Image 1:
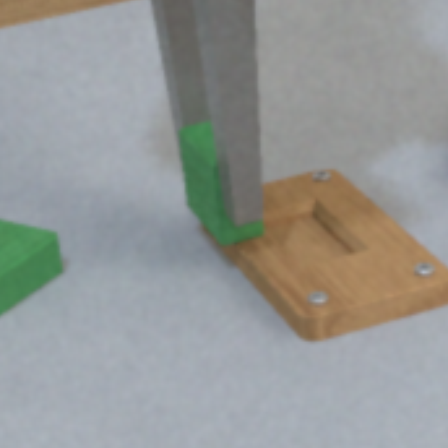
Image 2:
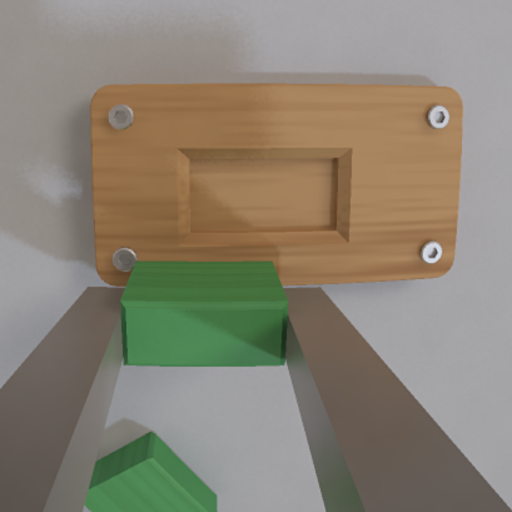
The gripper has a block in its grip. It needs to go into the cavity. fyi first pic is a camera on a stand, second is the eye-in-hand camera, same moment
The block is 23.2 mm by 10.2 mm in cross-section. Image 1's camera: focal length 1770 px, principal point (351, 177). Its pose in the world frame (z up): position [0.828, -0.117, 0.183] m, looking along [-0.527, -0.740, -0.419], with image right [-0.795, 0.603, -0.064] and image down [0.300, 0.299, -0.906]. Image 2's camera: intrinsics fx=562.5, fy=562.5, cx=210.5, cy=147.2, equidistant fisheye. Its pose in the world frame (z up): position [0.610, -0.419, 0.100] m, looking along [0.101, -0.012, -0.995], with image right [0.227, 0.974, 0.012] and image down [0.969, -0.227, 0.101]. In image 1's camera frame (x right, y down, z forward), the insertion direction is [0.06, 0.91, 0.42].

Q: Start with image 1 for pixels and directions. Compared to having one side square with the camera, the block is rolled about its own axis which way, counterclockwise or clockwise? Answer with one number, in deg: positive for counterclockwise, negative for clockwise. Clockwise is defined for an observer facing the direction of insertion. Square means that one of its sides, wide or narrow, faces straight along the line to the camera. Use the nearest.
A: 17
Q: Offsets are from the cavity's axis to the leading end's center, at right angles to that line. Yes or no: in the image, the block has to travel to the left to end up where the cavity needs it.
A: No
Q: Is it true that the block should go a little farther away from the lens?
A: No
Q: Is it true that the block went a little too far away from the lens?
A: Yes
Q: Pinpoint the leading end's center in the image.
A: (225, 223)
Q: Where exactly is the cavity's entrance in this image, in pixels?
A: (307, 232)
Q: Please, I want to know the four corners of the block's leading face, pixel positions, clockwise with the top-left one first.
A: (191, 209), (226, 200), (260, 237), (223, 246)
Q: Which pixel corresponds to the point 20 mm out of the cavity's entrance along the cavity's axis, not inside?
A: (300, 150)
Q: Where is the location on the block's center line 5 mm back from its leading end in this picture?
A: (223, 203)
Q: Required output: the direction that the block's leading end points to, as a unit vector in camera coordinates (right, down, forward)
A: [0.06, 0.91, 0.42]
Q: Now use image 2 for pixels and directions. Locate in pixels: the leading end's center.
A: (204, 287)
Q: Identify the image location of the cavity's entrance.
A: (265, 197)
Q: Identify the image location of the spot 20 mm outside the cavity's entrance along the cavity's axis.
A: (281, 225)
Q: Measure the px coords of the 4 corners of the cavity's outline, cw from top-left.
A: (188, 160), (340, 159), (338, 233), (189, 235)
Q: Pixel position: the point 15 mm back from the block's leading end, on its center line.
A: (204, 322)
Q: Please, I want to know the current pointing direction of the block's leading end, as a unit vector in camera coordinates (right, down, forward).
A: [-0.01, -0.10, 0.99]
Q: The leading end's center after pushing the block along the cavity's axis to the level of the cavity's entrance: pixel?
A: (204, 284)
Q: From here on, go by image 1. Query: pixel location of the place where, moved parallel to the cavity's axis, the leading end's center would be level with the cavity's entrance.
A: (226, 230)
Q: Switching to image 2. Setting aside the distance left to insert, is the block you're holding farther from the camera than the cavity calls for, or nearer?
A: Farther
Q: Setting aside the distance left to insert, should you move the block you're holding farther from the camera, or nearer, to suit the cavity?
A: Nearer
